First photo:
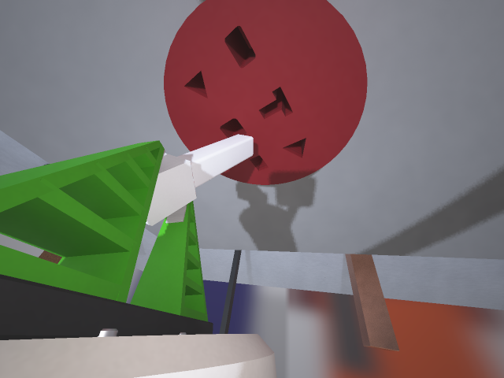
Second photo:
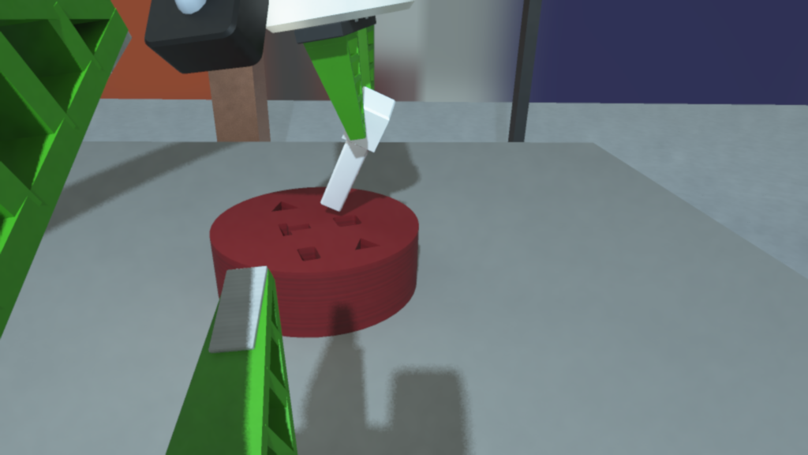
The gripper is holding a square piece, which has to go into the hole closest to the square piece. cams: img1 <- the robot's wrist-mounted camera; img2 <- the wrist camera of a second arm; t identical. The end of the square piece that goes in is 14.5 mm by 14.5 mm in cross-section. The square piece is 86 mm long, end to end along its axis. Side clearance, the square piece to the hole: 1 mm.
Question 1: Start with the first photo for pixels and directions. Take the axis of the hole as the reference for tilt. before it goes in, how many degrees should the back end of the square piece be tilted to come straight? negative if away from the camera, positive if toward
-11°

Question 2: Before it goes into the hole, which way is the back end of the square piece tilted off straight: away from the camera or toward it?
The back end is tilted 11° toward the camera.

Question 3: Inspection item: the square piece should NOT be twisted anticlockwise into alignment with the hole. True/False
False

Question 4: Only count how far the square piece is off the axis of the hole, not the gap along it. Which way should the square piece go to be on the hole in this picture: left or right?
left

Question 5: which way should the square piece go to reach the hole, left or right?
left

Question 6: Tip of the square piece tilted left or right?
Right
